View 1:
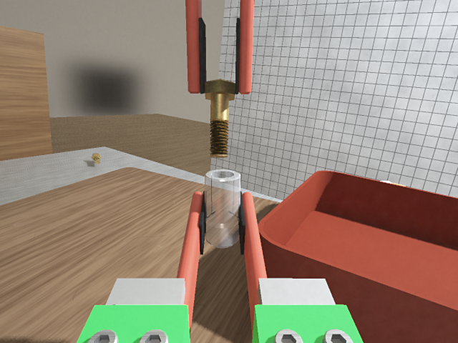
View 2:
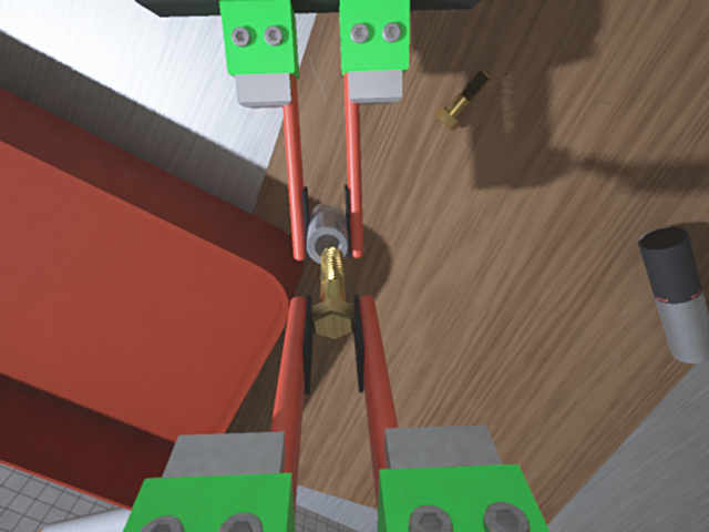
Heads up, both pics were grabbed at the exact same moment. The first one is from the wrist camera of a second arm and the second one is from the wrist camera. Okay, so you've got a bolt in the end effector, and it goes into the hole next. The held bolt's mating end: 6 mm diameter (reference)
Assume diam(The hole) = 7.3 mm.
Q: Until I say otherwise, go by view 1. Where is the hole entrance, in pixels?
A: (222, 174)
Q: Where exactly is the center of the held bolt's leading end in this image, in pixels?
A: (218, 156)
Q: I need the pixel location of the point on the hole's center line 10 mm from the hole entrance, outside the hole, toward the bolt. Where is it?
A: (222, 143)
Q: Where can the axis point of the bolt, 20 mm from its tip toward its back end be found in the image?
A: (220, 94)
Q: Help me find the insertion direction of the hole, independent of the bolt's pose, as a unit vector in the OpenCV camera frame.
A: [-0.01, 0.96, 0.29]
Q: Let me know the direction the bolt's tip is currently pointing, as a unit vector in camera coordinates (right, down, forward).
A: [-0.02, 1.00, -0.08]
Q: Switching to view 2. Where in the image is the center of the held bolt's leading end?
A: (332, 254)
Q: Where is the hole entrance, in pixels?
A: (327, 246)
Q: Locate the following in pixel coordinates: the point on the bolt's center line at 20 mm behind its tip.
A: (333, 315)
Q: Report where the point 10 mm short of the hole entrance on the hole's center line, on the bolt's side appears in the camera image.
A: (327, 261)
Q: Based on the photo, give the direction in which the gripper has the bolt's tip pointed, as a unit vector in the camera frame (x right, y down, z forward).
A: [-0.04, -0.72, 0.69]
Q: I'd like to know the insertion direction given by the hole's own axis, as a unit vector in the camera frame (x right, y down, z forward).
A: [-0.05, -0.42, 0.91]
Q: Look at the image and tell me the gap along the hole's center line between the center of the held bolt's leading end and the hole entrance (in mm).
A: 5.7 mm
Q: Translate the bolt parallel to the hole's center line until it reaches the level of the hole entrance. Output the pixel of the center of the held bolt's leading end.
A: (332, 246)
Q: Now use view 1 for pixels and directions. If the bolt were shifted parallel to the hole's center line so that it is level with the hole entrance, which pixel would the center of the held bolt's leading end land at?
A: (218, 174)
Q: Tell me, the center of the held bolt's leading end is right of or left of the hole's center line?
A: Left
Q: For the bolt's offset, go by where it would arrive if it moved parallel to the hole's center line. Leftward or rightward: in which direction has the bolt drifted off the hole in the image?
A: Leftward
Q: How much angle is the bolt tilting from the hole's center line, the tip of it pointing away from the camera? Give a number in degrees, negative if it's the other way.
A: -21
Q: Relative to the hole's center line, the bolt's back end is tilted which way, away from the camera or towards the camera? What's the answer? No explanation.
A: Away
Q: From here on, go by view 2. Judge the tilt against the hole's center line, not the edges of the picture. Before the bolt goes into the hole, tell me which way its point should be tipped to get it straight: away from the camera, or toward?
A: Away
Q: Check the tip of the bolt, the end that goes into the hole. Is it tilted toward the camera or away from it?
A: Toward the camera
